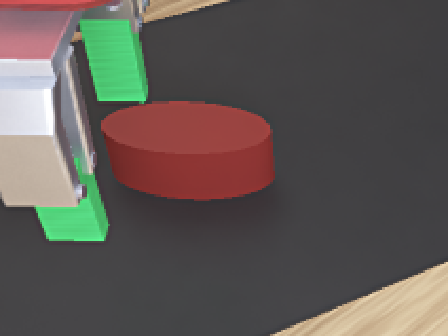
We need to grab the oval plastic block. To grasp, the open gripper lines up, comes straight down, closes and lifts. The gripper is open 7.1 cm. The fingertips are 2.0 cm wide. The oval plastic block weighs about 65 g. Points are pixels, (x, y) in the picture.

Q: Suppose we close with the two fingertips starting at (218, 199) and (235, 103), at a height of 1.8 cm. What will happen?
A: It's held firmly, and lifts cleanly.
